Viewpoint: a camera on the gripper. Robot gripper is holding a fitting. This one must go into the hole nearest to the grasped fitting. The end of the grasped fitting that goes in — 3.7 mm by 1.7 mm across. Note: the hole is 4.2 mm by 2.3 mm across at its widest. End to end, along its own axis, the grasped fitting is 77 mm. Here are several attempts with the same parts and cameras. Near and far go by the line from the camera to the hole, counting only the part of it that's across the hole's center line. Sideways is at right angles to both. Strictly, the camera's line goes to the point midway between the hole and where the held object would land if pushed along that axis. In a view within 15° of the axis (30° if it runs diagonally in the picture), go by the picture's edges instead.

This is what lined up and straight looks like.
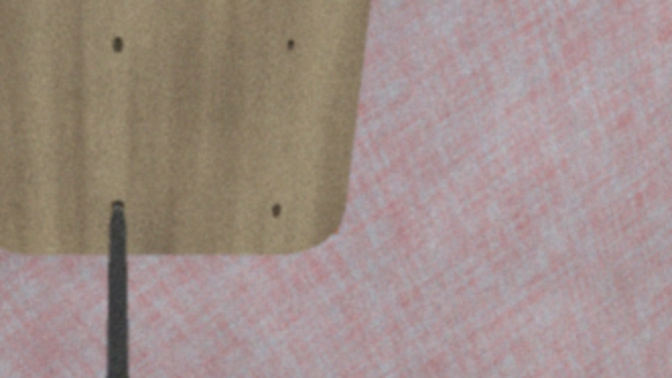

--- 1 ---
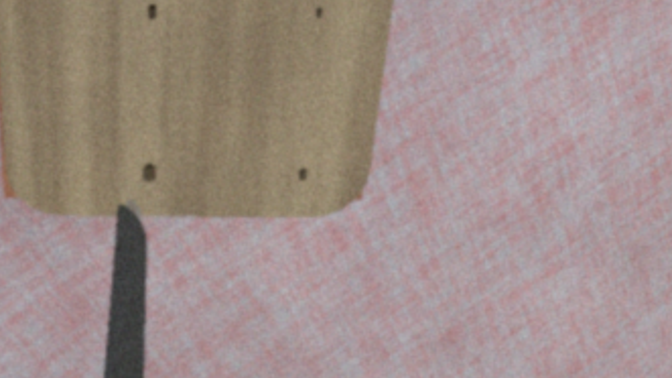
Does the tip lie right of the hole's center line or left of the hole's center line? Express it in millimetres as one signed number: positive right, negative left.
-3.1
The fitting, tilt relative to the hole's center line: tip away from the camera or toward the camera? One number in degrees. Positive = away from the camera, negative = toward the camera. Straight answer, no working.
-1
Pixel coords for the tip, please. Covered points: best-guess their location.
(133,206)

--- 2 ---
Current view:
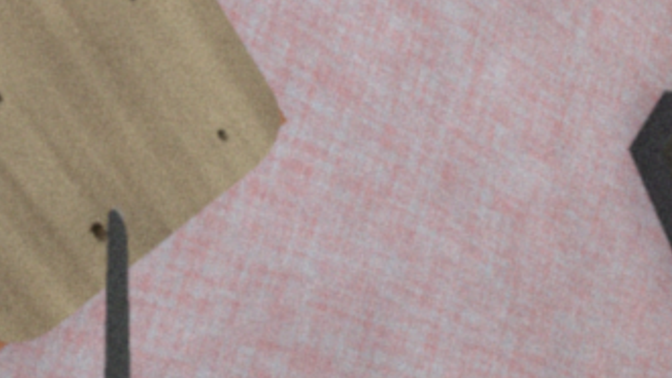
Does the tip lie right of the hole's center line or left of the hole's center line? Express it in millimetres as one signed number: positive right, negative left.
3.3
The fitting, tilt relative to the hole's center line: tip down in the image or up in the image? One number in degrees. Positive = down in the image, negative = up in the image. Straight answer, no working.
-11
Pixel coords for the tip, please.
(117,214)

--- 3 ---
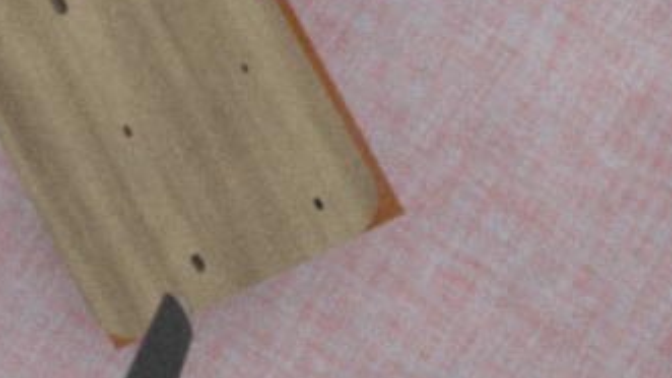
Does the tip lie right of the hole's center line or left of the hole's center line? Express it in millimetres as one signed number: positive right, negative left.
0.1
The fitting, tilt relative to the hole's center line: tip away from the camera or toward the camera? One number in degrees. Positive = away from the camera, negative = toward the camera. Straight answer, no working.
0
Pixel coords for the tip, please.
(181,306)

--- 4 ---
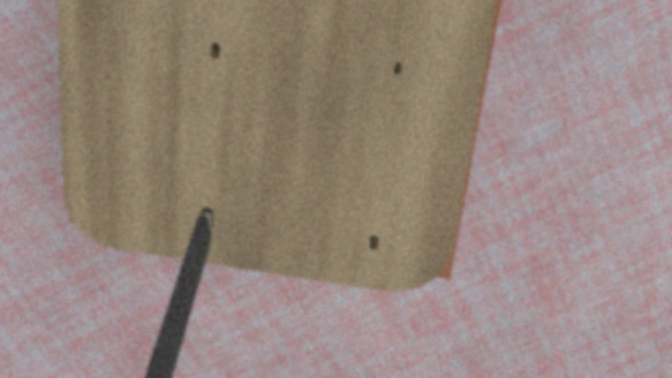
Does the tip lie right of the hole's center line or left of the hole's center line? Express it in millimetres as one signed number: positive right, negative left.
0.1
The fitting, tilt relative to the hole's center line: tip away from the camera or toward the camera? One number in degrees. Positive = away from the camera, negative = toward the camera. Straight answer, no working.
0
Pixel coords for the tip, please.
(207,220)
